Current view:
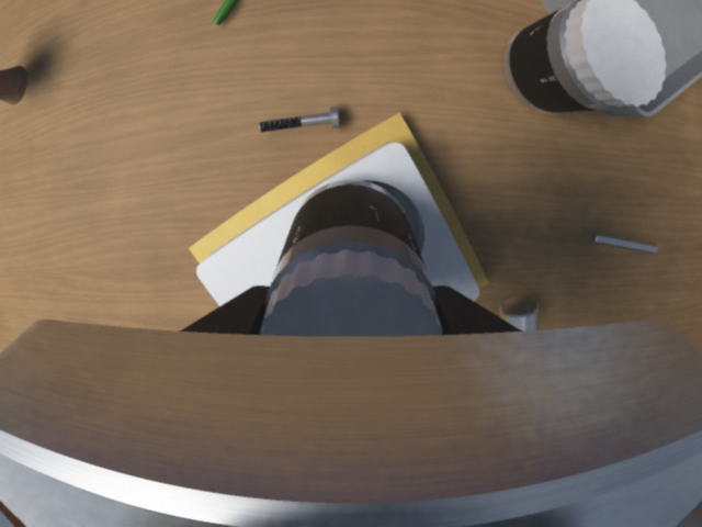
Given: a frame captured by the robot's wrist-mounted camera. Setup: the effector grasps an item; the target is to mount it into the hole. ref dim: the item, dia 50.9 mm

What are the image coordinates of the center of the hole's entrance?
(366, 238)

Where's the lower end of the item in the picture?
(350, 234)

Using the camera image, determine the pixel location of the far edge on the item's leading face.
(354, 280)

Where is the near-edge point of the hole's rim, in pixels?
(362, 180)

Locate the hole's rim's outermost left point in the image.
(308, 243)

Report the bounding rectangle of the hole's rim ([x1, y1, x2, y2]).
[308, 180, 424, 292]

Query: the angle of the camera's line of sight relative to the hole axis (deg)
15.6

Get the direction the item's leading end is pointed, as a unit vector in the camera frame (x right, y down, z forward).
[0.00, -0.48, 0.88]

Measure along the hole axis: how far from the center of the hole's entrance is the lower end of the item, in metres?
0.0039 m

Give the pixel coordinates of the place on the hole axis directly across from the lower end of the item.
(367, 241)

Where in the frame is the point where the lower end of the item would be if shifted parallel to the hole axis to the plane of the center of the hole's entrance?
(350, 232)

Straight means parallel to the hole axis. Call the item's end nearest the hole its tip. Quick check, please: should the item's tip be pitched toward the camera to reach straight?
No

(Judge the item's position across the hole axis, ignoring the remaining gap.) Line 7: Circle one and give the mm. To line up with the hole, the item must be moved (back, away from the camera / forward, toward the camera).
Back, away from the camera, 3.5 mm

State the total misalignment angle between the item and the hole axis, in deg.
9.3

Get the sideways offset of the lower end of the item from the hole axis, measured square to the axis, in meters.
0.0078
